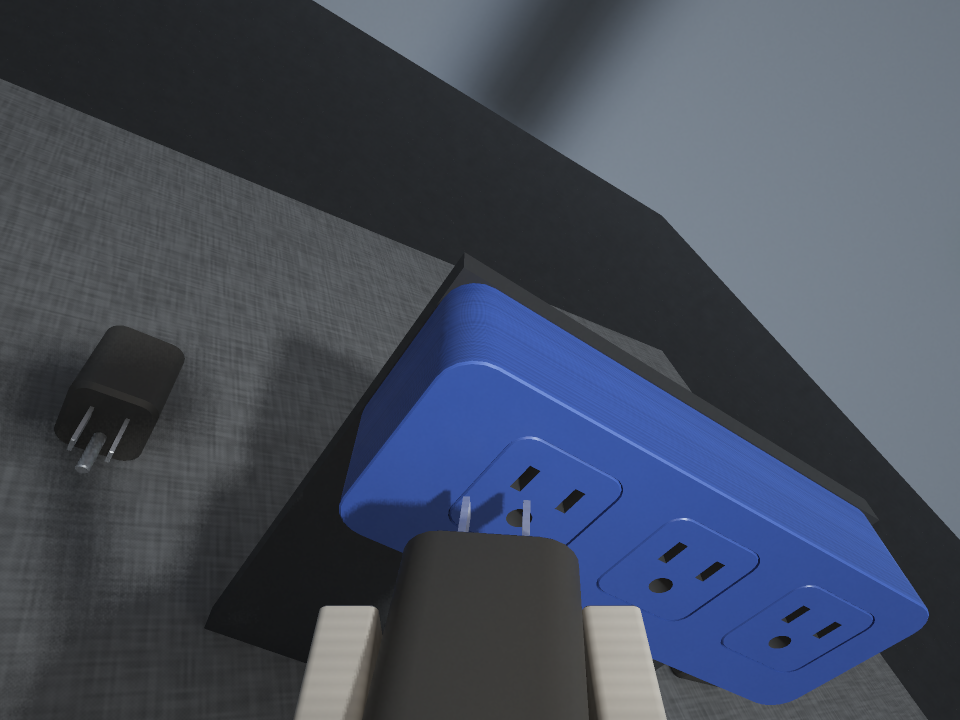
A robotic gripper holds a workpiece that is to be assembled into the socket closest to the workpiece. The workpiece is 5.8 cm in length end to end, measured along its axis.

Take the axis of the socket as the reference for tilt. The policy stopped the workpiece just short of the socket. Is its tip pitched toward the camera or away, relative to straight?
Its tip is pitched away from the camera.
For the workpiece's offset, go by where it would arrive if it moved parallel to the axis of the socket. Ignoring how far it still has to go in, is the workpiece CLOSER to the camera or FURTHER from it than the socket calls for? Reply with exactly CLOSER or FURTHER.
CLOSER
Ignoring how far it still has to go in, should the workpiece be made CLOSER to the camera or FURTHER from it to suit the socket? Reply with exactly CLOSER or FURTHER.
FURTHER
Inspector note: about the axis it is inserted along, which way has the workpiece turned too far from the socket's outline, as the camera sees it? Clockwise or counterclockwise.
counterclockwise
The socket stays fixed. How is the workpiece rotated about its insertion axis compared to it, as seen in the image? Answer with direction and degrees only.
counterclockwise 34 degrees
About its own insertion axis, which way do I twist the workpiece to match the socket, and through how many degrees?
Clockwise, through 34 degrees.
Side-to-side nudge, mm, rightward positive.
8.8 mm
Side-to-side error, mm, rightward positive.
-8.8 mm
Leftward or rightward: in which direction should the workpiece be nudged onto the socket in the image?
Rightward
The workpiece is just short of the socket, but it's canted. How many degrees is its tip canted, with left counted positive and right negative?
-5°
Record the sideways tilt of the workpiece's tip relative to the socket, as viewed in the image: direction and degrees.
Right, 5°
